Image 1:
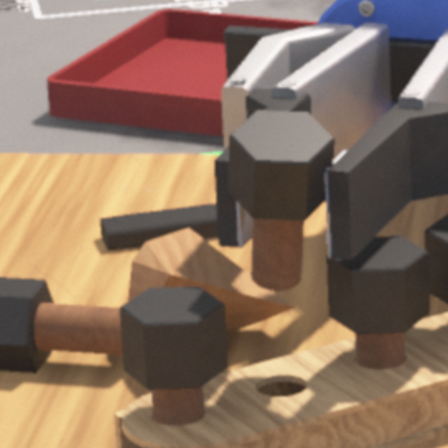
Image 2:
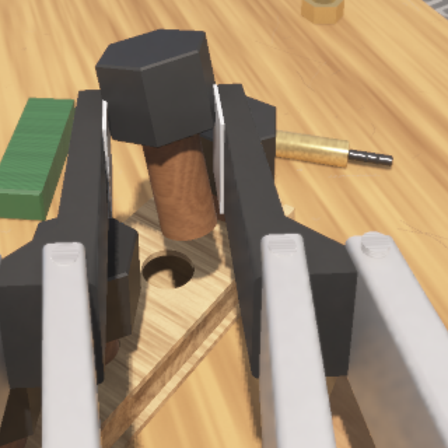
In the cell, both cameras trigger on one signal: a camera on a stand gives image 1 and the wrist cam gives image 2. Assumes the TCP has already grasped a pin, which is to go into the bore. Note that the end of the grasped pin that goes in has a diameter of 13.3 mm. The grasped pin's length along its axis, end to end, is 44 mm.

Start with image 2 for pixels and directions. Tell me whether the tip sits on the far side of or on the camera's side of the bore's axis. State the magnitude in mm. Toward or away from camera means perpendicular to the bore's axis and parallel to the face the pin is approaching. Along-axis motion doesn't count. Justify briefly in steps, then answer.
Image 2: tip at (189, 224), bore at (167, 269)
Image 1: tip at (276, 275), bore at (281, 385)
Let g be the gap along the axis, d the offset away from image 2's camera, and s the offset to the right in image 2
s ≈ 5.5 mm
In image 2 it looks 9.6 mm out along the axis: 0.71 g + 0.7 d - 0.01 s = 9.6
In image 1 it looks 28.5 mm out along the axis: 0.91 g - 0.38 d + 0.17 s = 28.5
Solving: g = 25.3 mm, d = -11.9 mm
So: camera's side, 11.9 mm
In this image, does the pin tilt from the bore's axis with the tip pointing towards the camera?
yes
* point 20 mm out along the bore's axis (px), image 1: (278, 314)
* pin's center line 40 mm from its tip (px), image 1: (281, 149)
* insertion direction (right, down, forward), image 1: [0.05, 0.95, 0.32]
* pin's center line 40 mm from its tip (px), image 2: (154, 64)
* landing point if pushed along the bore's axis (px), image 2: (190, 305)
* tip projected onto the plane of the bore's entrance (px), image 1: (280, 364)
